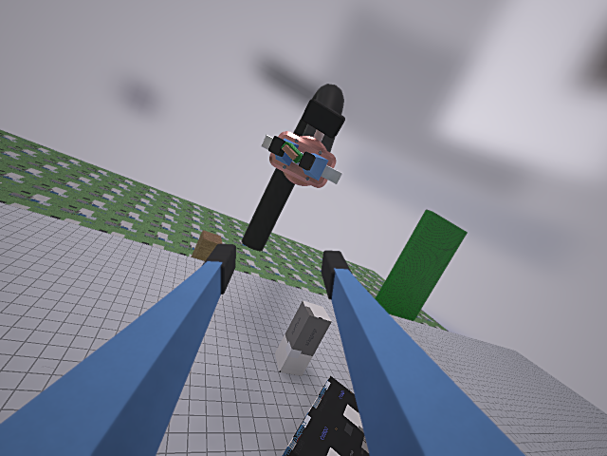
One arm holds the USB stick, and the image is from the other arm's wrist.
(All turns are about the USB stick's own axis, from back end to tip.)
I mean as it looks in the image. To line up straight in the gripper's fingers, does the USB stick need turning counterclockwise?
yes
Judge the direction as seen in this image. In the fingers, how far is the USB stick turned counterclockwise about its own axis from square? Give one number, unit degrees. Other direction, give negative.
-19
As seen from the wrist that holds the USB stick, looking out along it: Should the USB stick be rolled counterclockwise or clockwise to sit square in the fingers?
clockwise
